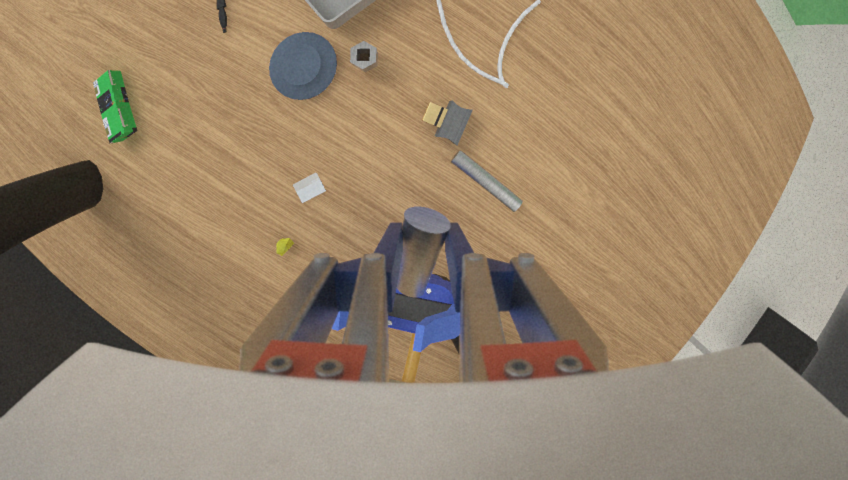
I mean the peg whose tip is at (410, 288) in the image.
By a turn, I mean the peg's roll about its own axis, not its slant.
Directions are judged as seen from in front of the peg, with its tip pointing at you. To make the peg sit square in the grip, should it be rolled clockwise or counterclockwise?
clockwise
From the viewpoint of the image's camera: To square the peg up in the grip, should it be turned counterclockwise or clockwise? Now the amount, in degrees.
18° counterclockwise
